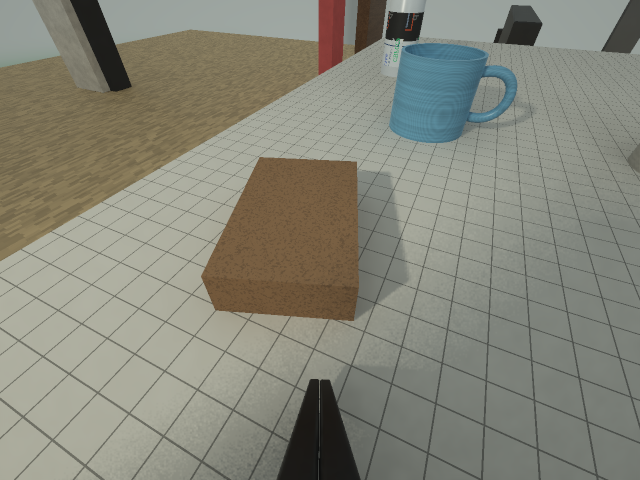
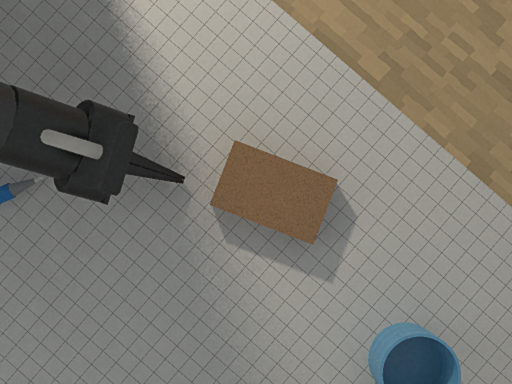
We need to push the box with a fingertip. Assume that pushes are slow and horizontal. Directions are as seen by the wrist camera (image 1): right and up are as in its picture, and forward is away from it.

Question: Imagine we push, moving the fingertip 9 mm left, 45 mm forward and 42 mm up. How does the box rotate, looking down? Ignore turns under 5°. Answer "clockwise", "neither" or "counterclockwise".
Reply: neither
